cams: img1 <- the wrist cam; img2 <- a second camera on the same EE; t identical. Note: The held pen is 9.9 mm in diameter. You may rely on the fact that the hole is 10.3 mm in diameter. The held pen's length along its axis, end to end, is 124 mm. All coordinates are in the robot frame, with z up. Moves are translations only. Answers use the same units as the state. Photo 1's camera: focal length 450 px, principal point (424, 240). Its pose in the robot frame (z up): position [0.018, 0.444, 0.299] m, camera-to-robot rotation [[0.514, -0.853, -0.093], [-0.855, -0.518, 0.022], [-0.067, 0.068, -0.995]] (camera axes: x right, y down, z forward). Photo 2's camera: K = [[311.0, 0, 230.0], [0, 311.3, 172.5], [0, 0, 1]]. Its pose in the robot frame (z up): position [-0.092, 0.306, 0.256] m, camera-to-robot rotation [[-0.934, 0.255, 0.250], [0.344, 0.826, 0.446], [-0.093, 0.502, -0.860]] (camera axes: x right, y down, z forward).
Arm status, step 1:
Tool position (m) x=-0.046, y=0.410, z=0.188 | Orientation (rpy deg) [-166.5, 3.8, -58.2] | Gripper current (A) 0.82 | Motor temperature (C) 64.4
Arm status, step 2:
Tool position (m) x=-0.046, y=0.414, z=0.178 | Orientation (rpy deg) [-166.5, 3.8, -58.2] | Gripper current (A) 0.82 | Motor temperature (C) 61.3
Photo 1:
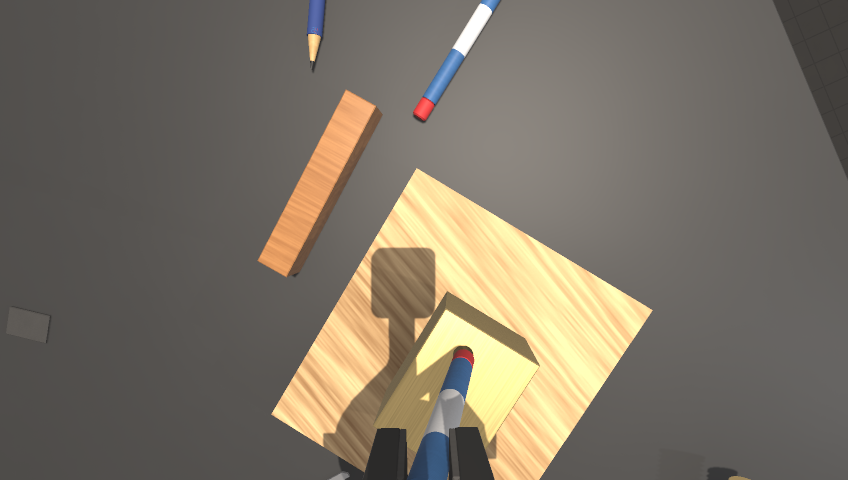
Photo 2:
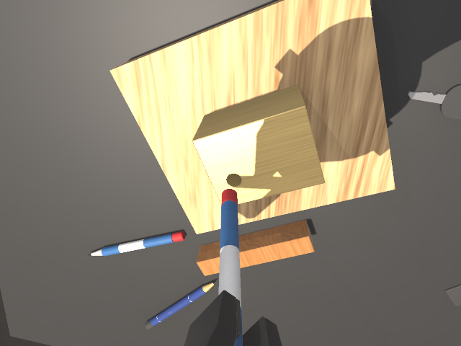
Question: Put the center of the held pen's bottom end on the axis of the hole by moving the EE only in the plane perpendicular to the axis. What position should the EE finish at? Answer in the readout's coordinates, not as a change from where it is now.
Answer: x=-0.048, y=0.413, z=0.178
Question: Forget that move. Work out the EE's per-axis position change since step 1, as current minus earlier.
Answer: x=0.000, y=0.004, z=-0.010
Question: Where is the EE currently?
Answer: x=-0.046, y=0.414, z=0.178
